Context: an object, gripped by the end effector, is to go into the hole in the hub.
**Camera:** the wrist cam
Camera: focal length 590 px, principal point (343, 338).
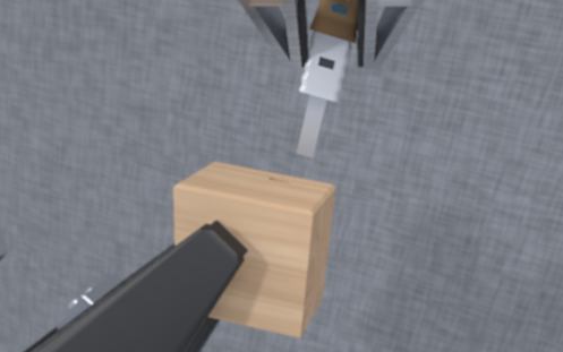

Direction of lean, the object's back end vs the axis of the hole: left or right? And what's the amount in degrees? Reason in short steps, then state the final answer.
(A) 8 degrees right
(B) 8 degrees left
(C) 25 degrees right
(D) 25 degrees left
Tip at (304, 155)
30 mm back along its center line: (336, 18)
If it were straight, that would be at (317, 14)
The difference has a component of 20.1 px right
At about 4.65 px/mm, that's 20.1 / 4.65 = 4.3 mm
Its back end leans asin(4.3 / 30) = 8° that way, so its tip points left
Answer: A
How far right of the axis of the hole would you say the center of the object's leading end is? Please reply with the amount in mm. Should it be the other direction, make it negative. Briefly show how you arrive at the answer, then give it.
Tip at (304, 155), hole at (279, 180)
Gap along the axis ≈ 0.7 mm
Pushed straight in, it lands at (304, 158)
Its miss has a component of 22.7 px right
Scale that way ≈ 4.43 px/mm
Offset = 22.7 / 4.43 = 5.1 mm
Answer: 5.1
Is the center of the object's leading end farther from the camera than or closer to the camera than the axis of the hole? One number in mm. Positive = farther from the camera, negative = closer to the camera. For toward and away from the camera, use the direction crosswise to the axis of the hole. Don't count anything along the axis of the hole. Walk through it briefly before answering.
Tip at (304, 155), hole at (279, 180)
Gap along the axis ≈ 0.7 mm
Pushed straight in, it lands at (304, 158)
Its miss has a component of 24.6 px farther from the camera
Scale that way ≈ 1.28 px/mm
Offset = 24.6 / 1.28 = 19.2 mm
Answer: 19.2
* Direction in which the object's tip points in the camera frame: [-0.26, 0.85, 0.46]
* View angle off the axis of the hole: 72 degrees
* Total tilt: 9 degrees
